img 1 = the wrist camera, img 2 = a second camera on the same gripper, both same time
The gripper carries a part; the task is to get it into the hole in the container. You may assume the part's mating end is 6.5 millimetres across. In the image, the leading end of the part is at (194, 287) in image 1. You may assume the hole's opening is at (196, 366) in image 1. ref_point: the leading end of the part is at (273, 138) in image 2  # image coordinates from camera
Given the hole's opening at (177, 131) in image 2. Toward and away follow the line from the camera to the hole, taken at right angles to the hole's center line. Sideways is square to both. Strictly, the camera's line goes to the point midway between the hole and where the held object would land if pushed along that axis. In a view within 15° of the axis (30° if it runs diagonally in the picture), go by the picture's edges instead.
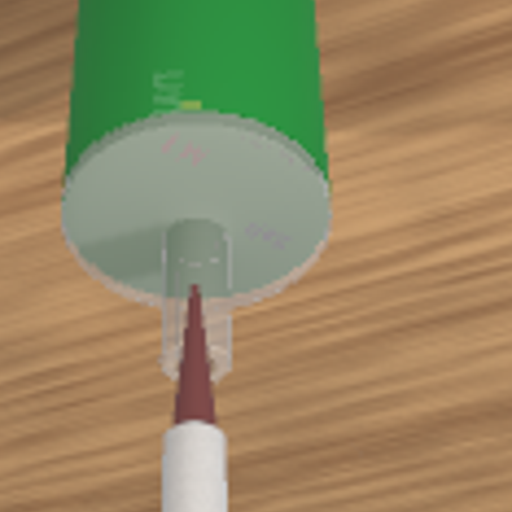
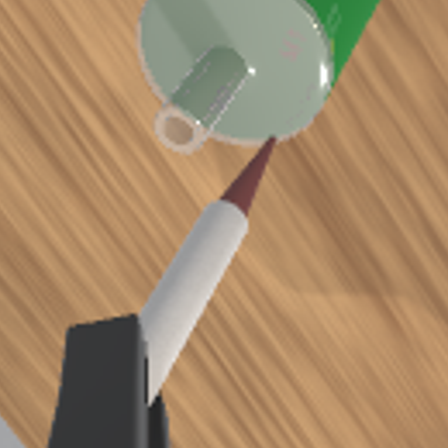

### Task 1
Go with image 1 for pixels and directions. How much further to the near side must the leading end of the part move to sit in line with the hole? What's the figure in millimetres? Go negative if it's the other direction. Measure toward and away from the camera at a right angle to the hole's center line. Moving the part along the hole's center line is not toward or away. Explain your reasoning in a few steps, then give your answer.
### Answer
Image 1: tip at (194, 287), hole at (196, 366)
Image 2: tip at (273, 138), hole at (177, 131)
Let g be the gap along the axis, d the offset away from image 1's camera, and s the offset to the right in image 1
s ≈ -0.2 mm
In image 1 it looks -11.8 mm out along the axis: 0.79 g + 0.61 d = -11.8
In image 2 it looks 16.3 mm across the axis (right is positive): -0.74 d + 0.67 s = 16.3
Solving: g = 2.2 mm, d = -22.2 mm
Answer: -22.2
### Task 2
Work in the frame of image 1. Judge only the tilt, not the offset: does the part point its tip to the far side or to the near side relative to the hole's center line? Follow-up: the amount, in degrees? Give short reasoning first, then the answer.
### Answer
If it were straight, the part would be seen about 49° from end-on
It's seen about 49° from end-on
Its back end leans 49 - 49 = 0°
Answer: 0 degrees
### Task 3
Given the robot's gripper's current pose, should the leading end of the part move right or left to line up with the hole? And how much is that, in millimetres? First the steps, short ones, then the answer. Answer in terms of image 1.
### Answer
Tip at (194, 287), hole at (196, 366)
Gap along the axis ≈ 2.1 mm
Pushed straight in, it lands at (194, 276)
Its miss has a component of 1.6 px left
Scale that way ≈ 6.36 px/mm
Offset = 1.6 / 6.36 = 0.3 mm
Answer: right, 0.3 mm
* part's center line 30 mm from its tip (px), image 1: (194, 454)
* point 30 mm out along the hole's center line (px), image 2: (118, 214)
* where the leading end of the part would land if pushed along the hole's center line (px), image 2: (276, 132)
